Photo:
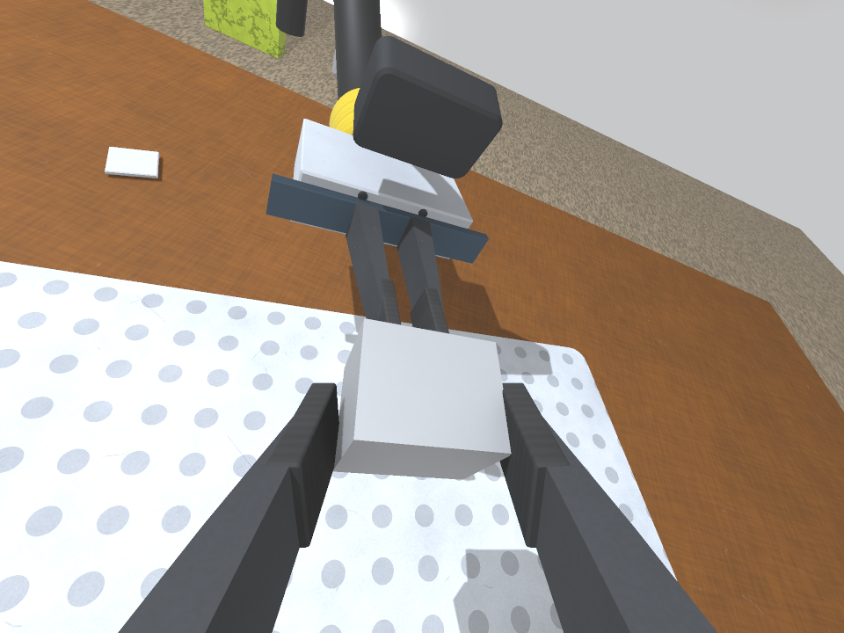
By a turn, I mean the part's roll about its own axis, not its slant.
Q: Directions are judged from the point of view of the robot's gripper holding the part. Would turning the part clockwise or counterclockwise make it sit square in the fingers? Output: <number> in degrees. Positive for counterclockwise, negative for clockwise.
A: 19

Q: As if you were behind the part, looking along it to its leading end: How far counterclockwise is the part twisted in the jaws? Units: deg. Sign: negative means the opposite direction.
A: -19

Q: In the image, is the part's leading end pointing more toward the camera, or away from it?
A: Away
